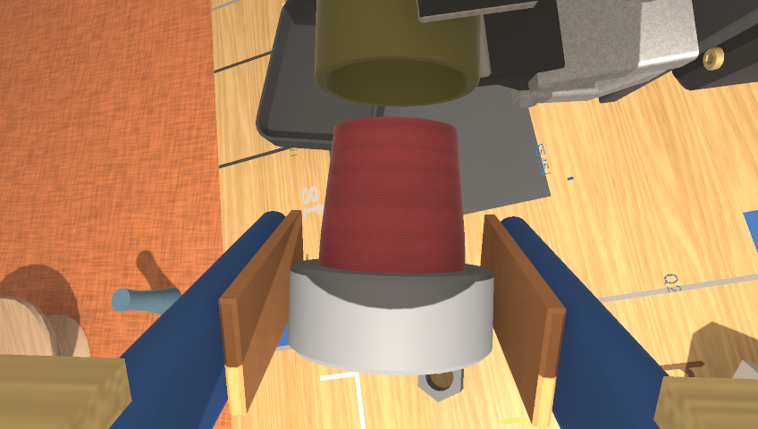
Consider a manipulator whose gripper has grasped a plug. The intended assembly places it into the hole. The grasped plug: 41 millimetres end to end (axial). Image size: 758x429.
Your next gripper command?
It's lined up and straight, so push it straight in.
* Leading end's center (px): (395, 131)
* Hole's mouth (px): (396, 85)
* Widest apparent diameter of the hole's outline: 145 px
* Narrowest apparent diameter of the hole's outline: 45 px
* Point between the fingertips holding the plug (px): (391, 250)
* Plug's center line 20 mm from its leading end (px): (392, 233)
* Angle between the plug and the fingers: 72.3°
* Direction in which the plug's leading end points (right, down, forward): [0.03, -1.00, 0.02]
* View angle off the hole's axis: 72.7°
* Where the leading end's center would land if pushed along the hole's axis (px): (396, 85)
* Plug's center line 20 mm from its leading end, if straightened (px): (393, 233)
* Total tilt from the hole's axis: 0.4°
